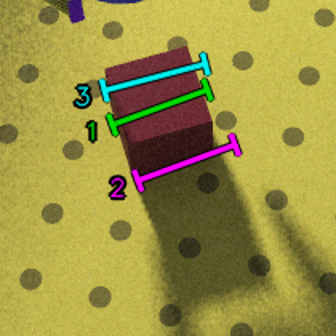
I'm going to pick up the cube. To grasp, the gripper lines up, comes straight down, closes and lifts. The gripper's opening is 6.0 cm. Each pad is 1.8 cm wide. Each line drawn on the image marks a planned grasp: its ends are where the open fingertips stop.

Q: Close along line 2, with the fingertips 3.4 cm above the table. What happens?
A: The fingers miss it, and close on air.
